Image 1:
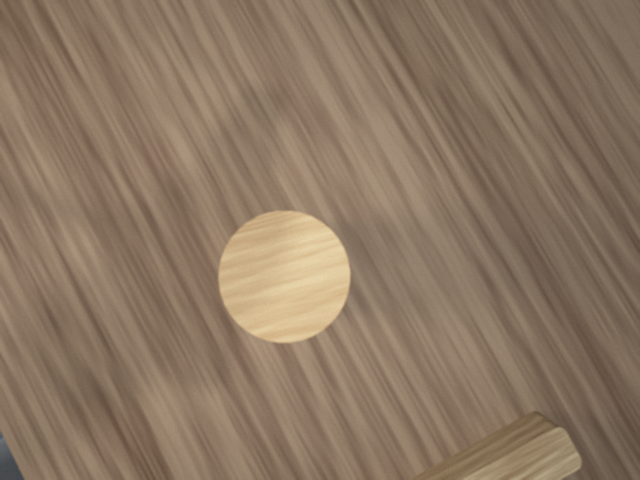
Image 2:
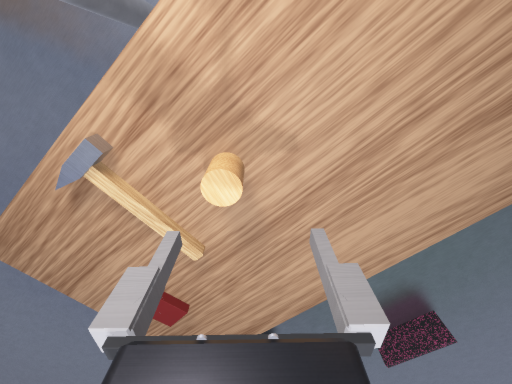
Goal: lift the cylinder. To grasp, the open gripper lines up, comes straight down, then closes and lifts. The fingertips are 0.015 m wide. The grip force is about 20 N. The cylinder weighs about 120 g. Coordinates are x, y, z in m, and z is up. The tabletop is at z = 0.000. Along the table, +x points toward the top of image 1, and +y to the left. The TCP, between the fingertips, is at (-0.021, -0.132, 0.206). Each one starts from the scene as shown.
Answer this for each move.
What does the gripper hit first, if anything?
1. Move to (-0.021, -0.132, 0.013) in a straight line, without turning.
The cylinder
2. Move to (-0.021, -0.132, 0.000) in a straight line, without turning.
The cylinder
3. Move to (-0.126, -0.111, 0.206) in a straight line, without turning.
Nothing
